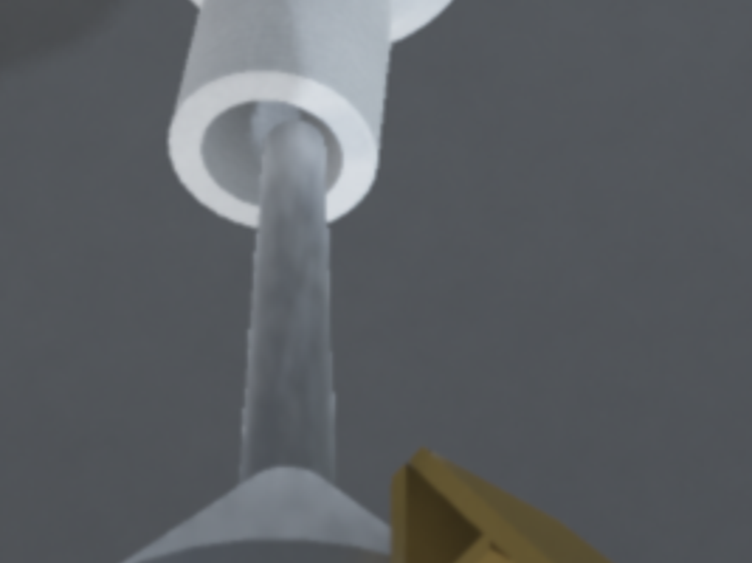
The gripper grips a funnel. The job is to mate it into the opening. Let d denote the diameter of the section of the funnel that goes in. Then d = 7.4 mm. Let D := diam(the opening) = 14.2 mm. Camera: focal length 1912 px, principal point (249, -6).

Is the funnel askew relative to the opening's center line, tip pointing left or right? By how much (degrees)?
5 deg left

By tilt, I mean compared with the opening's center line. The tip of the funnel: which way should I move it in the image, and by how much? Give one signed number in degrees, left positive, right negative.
-5°

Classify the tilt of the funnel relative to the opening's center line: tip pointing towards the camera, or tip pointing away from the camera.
Away

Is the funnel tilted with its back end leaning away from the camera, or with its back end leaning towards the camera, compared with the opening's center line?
Towards

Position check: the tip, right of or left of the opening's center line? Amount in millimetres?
2.0 mm right

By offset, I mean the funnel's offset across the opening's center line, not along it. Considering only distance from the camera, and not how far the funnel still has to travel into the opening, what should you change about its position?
Move it farther from the camera

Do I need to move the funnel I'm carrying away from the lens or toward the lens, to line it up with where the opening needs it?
I need to move it away from the lens.

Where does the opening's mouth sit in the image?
(271, 155)

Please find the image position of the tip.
(294, 146)

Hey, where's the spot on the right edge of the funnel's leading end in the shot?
(324, 150)

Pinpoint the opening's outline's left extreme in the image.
(200, 143)

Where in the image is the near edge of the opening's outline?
(281, 100)

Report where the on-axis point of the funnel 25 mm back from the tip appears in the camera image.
(290, 306)

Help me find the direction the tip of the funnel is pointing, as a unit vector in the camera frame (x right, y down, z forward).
[0.03, -0.48, 0.88]

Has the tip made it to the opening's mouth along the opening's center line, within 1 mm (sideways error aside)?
Yes

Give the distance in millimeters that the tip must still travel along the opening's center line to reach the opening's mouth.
0.6 mm

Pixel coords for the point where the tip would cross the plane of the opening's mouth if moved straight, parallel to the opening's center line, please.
(294, 142)
